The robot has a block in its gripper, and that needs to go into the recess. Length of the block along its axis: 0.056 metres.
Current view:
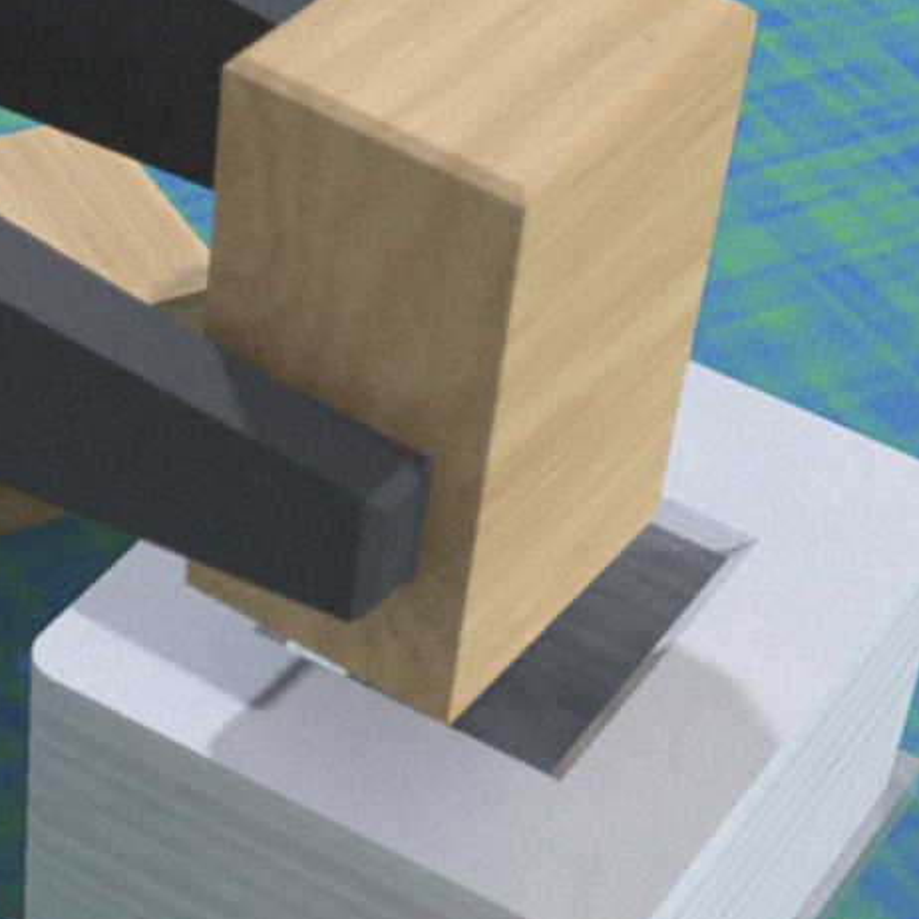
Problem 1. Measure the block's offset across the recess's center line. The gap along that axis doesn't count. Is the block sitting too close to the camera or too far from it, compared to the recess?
Too close
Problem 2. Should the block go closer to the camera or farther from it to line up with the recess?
Farther
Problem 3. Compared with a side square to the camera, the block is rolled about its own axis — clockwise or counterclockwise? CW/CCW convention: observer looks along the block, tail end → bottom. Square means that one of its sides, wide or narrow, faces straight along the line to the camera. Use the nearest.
clockwise
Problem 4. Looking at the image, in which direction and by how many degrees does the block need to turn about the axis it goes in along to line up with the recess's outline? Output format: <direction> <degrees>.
counterclockwise 3
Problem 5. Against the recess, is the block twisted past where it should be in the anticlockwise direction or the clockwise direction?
clockwise
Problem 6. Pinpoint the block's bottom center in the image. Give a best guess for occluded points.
[425, 556]
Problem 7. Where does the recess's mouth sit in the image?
[512, 584]
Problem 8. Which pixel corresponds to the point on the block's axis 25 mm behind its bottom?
[455, 337]
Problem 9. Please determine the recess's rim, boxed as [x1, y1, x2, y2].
[281, 427, 732, 759]
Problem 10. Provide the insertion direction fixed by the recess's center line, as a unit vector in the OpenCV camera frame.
[-0.10, 0.74, 0.66]
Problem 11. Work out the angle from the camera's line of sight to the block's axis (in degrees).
48
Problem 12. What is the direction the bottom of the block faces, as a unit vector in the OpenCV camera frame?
[-0.10, 0.74, 0.66]
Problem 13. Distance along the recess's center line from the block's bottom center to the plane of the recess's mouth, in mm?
9.4 mm
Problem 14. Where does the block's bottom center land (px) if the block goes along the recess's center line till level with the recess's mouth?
[415, 632]
